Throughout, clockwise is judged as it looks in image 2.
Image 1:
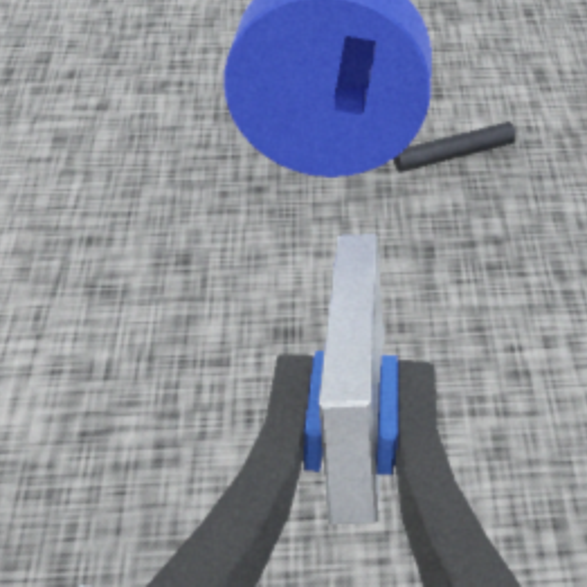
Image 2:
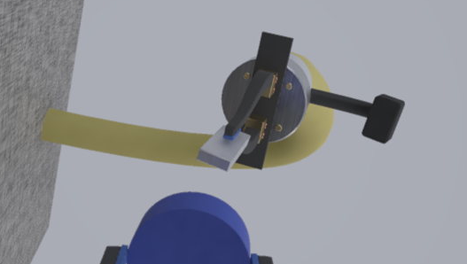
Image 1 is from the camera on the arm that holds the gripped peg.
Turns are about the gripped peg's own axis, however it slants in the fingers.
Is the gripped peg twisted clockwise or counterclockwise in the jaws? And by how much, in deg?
7° clockwise
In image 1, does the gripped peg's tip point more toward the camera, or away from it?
away
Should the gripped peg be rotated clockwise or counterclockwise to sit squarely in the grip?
counterclockwise
